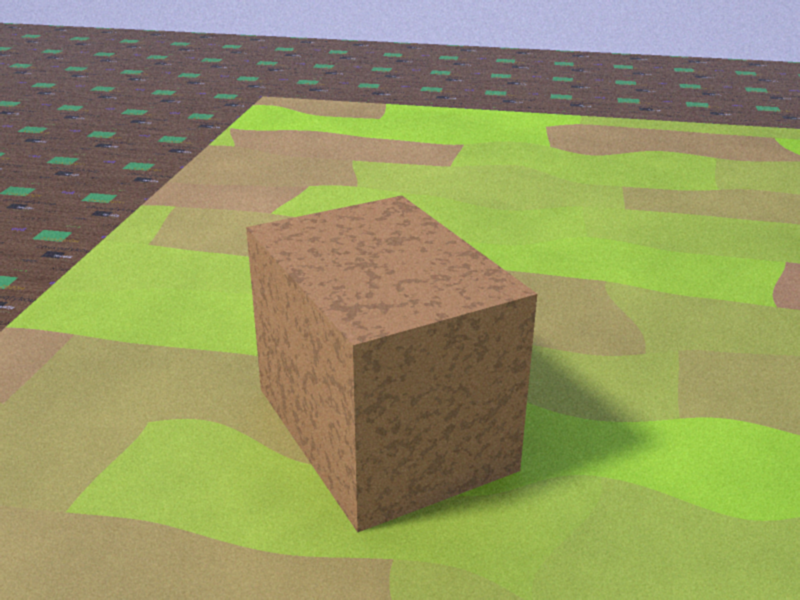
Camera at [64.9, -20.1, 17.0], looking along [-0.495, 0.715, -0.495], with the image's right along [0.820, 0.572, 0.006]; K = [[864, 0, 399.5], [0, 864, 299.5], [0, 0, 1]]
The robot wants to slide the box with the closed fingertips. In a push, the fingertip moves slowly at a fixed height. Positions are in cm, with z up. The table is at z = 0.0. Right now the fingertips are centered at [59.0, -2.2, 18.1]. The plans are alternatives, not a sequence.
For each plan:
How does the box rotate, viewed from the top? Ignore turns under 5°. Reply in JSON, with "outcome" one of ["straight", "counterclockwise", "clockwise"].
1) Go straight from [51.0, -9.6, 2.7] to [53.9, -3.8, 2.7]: {"outcome": "counterclockwise"}
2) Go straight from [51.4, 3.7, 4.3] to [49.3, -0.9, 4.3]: {"outcome": "counterclockwise"}
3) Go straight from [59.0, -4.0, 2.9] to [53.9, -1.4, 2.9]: {"outcome": "counterclockwise"}
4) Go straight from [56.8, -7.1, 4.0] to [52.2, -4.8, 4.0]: {"outcome": "clockwise"}
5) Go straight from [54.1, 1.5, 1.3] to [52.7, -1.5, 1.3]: {"outcome": "straight"}
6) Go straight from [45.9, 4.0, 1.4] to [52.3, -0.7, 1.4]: {"outcome": "clockwise"}
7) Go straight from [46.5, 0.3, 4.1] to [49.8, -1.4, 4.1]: {"outcome": "straight"}
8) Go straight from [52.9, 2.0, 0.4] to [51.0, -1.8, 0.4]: {"outcome": "counterclockwise"}
